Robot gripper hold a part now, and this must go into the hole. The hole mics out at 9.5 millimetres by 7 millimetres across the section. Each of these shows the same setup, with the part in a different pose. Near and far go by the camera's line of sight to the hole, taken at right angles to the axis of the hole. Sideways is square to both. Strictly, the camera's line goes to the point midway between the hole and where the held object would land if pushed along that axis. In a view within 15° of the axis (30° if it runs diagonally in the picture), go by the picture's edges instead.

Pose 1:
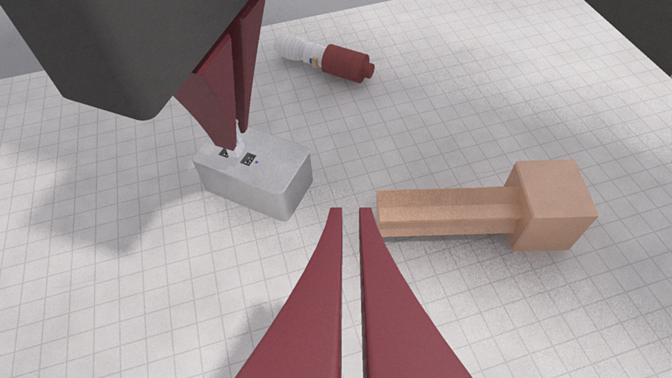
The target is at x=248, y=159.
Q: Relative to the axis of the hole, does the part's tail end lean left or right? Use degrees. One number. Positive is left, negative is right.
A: 0

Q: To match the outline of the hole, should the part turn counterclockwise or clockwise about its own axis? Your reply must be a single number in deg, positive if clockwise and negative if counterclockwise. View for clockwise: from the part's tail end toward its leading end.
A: 6

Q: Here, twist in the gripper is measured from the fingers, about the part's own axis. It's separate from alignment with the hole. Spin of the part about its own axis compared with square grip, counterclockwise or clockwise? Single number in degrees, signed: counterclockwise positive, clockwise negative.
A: 0

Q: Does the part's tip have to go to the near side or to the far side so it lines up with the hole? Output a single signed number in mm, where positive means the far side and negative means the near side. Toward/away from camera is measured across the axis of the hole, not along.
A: 2
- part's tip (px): x=236, y=151
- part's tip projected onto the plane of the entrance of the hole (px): x=240, y=163
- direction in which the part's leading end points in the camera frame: [0.03, 0.57, 0.82]

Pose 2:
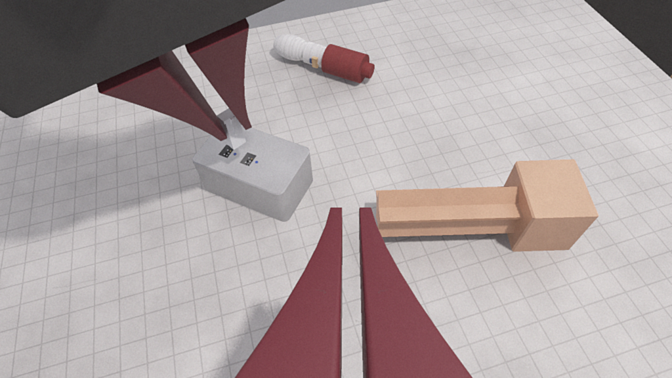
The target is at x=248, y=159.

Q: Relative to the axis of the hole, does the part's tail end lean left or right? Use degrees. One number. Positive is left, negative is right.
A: -1

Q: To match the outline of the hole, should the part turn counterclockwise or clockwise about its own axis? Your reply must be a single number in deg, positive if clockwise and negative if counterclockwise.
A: -21

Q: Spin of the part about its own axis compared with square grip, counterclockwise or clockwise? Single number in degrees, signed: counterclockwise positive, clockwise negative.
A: 24

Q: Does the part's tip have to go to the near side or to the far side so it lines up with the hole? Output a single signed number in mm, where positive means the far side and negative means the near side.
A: 1
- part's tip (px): x=236, y=143
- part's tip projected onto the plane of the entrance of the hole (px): x=242, y=162
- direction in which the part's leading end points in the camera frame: [0.03, 0.60, 0.80]

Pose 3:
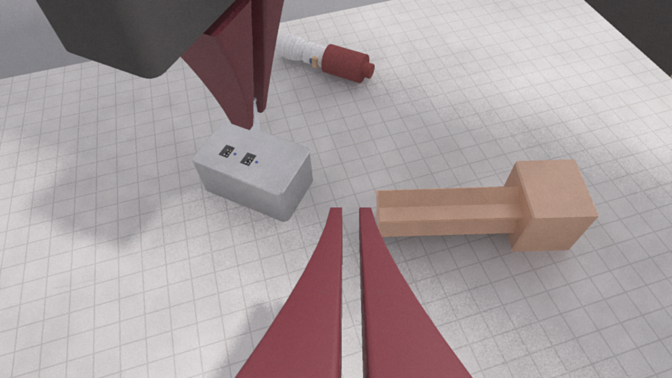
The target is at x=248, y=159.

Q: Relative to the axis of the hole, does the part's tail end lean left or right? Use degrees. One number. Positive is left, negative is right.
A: -3

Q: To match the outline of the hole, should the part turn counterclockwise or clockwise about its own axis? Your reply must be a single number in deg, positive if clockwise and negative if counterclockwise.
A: 3

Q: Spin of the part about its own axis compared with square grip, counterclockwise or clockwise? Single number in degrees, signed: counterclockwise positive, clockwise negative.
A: 1

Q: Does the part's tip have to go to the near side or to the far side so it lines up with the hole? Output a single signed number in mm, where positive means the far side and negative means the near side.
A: 6
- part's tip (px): x=252, y=134
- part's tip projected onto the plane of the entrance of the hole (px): x=259, y=163
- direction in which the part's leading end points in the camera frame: [-0.01, 0.63, 0.78]
